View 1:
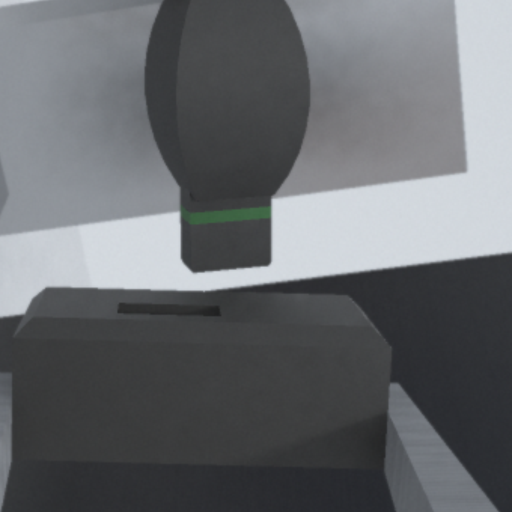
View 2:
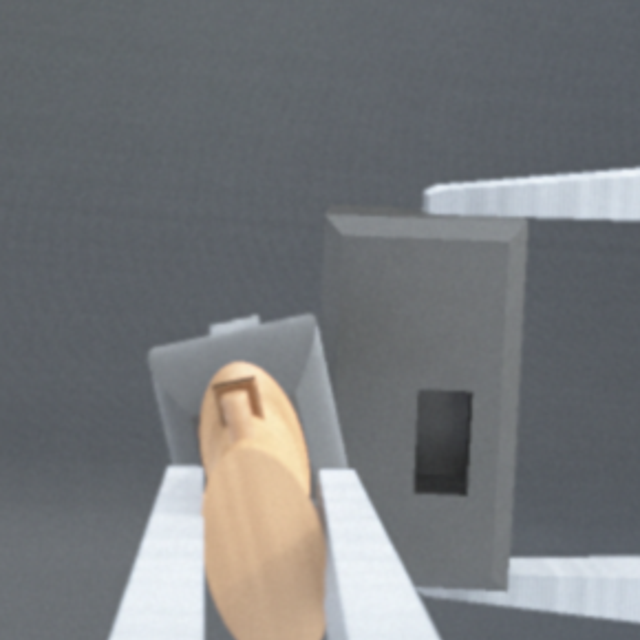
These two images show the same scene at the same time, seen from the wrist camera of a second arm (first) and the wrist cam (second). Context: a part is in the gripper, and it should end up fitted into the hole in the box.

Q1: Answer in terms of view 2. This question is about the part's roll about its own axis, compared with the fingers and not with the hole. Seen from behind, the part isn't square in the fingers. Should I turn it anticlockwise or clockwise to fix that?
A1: clockwise
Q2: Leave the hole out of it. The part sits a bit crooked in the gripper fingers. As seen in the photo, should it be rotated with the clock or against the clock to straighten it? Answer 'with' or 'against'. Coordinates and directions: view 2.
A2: with
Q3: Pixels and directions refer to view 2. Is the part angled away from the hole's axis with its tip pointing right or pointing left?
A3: left
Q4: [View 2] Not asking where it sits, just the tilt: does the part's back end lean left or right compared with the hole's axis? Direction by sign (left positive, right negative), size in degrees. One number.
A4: -7
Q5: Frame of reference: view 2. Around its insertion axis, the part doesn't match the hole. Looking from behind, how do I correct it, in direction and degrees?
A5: Clockwise by 14°
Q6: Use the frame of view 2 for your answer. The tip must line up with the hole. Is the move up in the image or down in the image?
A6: down
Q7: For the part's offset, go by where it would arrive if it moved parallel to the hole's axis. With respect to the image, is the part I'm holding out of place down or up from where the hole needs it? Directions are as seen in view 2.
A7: up
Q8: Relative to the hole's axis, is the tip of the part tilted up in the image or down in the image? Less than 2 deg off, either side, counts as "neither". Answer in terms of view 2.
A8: up
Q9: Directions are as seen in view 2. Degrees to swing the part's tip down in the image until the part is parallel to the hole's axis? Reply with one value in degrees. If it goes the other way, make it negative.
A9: 3
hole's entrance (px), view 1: (169, 309)
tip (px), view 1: (225, 264)
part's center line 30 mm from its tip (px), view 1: (223, 37)
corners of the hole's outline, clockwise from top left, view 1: (118, 302), (218, 305), (221, 316), (117, 313)
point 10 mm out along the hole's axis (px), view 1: (171, 224)
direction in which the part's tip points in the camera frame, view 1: [0.02, 0.96, 0.29]
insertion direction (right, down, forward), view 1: [-0.03, 0.98, 0.17]
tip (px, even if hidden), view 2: (244, 367)
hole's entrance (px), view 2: (443, 442)
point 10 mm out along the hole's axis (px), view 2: (444, 462)
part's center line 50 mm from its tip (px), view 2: (259, 498)
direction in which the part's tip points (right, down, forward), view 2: [-0.03, -0.21, 0.98]
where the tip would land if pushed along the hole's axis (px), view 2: (246, 365)
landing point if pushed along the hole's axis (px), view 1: (225, 277)
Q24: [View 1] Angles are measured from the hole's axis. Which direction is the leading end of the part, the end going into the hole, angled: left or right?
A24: right
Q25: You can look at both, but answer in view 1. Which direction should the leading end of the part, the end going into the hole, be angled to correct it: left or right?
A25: left
